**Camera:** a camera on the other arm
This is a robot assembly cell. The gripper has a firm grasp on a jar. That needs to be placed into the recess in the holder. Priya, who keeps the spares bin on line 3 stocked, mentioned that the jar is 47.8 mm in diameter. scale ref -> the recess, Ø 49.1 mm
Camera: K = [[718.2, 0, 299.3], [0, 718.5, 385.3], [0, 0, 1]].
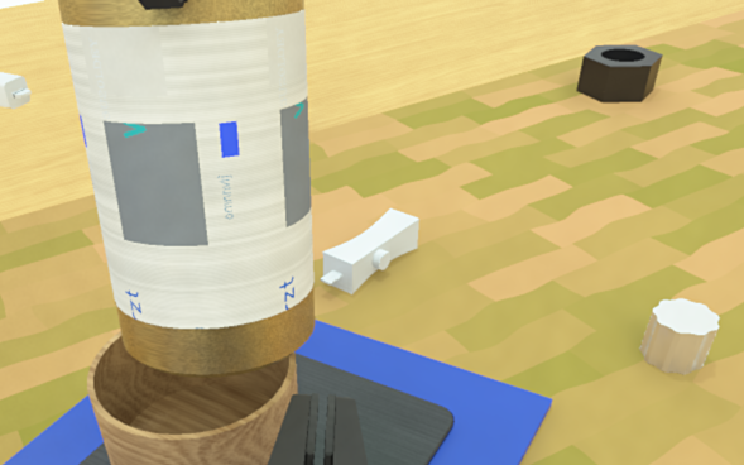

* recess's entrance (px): (192, 365)
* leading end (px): (220, 333)
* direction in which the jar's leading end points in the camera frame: [0.04, 0.85, 0.52]
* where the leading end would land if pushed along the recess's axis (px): (223, 350)
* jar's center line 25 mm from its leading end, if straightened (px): (207, 245)

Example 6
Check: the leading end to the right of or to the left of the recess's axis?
right

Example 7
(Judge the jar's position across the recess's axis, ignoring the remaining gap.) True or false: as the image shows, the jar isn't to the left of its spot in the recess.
True

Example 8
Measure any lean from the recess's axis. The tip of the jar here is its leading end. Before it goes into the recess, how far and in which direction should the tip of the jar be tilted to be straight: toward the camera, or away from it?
10° away from the camera

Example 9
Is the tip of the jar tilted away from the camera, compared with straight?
No

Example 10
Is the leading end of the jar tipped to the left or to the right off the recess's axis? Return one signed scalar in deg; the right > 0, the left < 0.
-2

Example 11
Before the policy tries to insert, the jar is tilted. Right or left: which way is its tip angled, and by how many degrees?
Left, 2 degrees

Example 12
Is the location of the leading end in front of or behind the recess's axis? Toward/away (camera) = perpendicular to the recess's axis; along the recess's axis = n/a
behind

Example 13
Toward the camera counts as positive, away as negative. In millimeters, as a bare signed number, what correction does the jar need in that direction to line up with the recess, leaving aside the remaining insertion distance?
3.7
